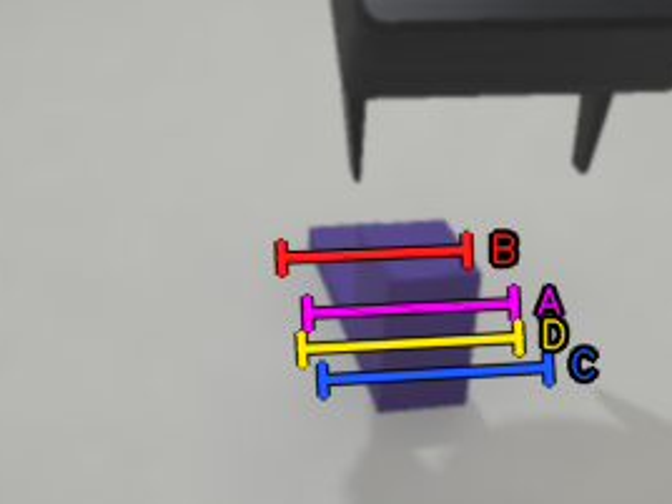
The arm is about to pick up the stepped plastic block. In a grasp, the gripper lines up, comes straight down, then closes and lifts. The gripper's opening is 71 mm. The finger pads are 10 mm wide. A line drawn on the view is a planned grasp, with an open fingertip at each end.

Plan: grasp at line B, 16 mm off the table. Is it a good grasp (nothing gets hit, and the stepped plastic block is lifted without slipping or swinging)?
No.
